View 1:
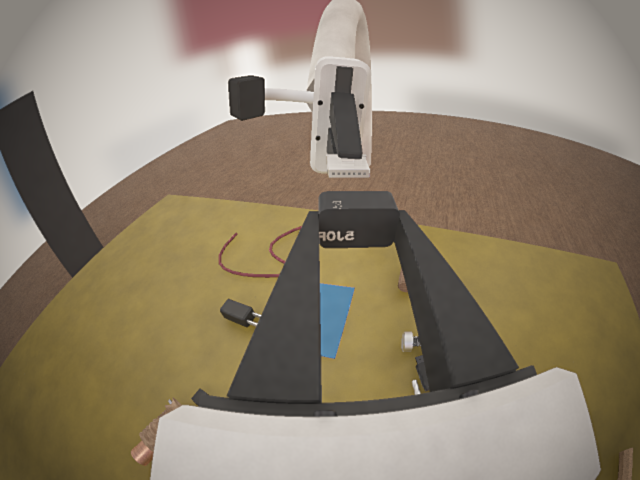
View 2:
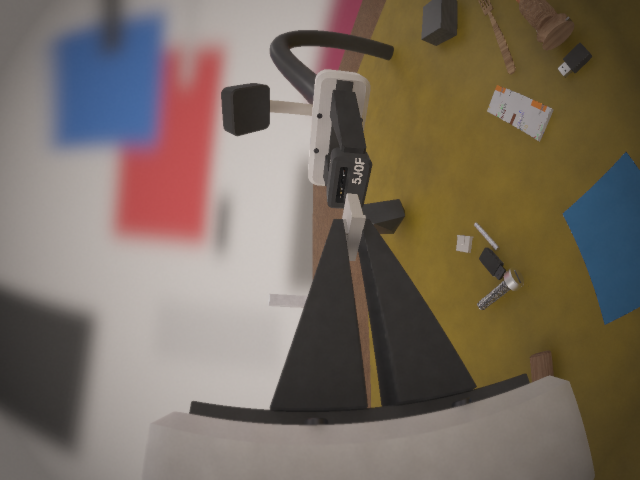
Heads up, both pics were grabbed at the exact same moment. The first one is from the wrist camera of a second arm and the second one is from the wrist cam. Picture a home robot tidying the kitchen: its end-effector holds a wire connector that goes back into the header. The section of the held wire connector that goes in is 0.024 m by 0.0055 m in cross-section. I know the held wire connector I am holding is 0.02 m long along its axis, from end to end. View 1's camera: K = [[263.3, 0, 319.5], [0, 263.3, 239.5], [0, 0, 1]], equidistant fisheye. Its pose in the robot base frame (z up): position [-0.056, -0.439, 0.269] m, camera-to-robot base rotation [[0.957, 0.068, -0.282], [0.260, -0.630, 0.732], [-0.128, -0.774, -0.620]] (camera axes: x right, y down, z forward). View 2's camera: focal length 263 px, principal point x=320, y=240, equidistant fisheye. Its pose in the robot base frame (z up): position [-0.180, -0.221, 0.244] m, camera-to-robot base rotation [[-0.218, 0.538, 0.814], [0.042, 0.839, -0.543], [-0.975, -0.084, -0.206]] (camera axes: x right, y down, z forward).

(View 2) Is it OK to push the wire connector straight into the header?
Yes. It's lined up and straight, so guide it straight in.
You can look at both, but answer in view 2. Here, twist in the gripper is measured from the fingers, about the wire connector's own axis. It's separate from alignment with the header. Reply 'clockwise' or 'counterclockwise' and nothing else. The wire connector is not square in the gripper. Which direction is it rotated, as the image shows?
clockwise
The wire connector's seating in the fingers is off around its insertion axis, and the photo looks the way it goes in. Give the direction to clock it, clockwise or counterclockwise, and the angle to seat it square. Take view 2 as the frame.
counterclockwise, 4°
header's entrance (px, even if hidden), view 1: x=355, y=201
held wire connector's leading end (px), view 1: x=349, y=173
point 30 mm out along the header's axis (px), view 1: x=349, y=172
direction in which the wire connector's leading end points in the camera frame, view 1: [0.01, 0.68, -0.74]
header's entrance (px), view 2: x=342, y=185
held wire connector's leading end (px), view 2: x=348, y=213
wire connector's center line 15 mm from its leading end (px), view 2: x=352, y=232
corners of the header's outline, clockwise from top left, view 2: x=340, y=166, x=350, y=167, x=344, y=203, x=335, y=202
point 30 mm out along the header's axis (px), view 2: x=348, y=215
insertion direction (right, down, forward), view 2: [-0.02, -0.66, 0.75]
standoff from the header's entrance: 28.8 mm
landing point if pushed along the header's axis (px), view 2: x=343, y=185
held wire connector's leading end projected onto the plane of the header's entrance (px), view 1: x=355, y=201
